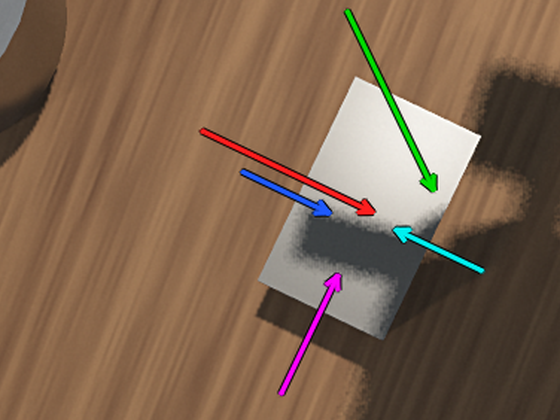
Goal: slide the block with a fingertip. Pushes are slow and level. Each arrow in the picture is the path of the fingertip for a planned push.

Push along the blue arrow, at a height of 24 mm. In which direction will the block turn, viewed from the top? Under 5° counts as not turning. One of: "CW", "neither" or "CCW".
CCW
